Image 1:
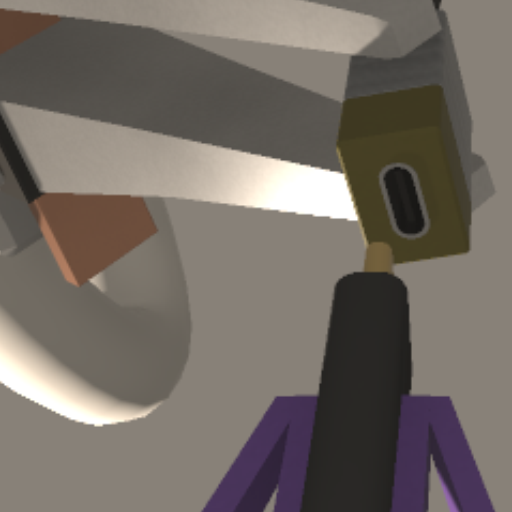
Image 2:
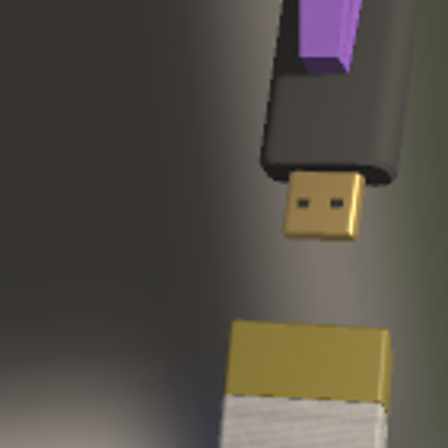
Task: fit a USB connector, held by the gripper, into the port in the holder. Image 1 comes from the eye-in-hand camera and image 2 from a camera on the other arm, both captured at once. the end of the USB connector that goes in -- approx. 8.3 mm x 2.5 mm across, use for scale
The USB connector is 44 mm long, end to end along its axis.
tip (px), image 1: (380, 272)
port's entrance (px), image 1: (404, 201)
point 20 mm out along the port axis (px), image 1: (393, 340)
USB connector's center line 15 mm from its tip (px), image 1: (366, 396)
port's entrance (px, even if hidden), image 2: (312, 338)
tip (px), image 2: (318, 237)
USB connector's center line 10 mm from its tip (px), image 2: (330, 148)
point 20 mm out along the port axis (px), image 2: (327, 160)
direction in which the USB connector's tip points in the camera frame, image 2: [-0.13, 0.97, -0.19]
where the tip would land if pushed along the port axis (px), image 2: (310, 333)
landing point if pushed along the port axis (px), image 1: (387, 203)

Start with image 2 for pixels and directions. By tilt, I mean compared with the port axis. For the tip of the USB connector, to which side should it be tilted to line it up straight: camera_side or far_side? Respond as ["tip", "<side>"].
["tip", "camera_side"]

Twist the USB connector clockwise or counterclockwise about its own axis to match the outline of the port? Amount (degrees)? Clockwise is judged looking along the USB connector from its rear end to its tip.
10° counterclockwise

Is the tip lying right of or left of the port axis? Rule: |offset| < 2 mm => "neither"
neither

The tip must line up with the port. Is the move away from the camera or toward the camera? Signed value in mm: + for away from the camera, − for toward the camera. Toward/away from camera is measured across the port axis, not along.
1.7

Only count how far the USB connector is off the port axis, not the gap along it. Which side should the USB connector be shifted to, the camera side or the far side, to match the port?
The far side, 1.7 mm.

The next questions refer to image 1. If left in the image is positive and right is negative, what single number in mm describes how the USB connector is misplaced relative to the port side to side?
+1.7 mm

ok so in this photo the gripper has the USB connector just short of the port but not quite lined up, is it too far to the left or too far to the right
too far to the left
